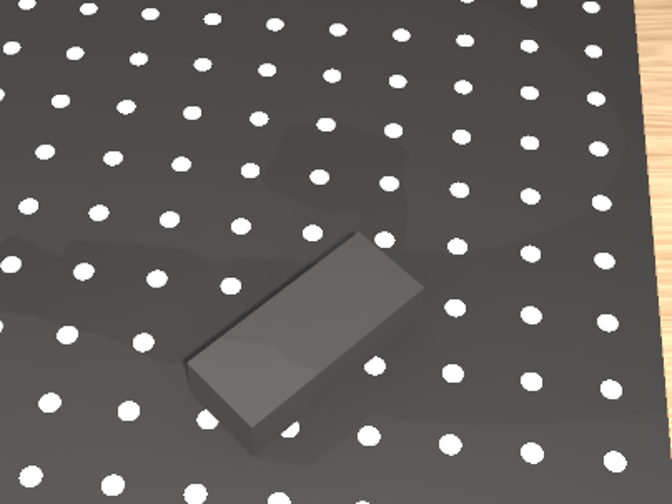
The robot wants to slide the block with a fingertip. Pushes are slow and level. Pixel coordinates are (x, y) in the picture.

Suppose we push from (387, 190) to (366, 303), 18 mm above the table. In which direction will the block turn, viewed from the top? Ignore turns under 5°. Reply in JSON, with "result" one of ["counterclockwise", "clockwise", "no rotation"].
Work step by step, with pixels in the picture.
In the picture, it goes mostly down.
The center of mass is at (307, 340). Projected to the push's height, it's at (308, 334).
The push's line passes right of the center of mass.
Pushing down, right of the center of mass, turns it clockwise.
Answer: {"result": "clockwise"}
